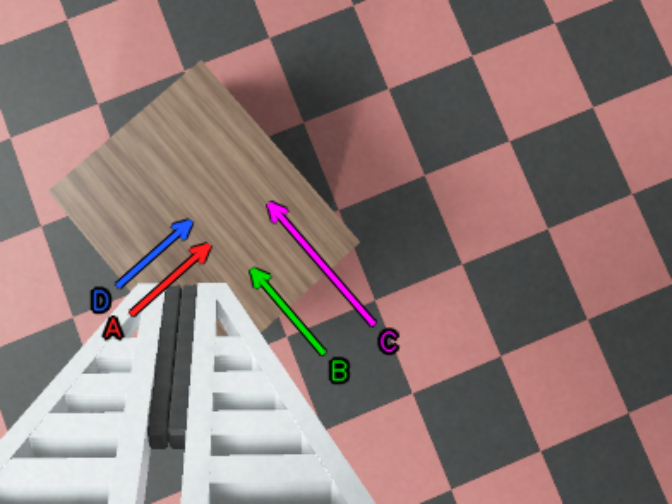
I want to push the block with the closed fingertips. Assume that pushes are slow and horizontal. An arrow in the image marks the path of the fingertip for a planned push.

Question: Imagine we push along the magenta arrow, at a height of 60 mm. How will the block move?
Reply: It slides, and turns counterclockwise by about 15° (seen from above).
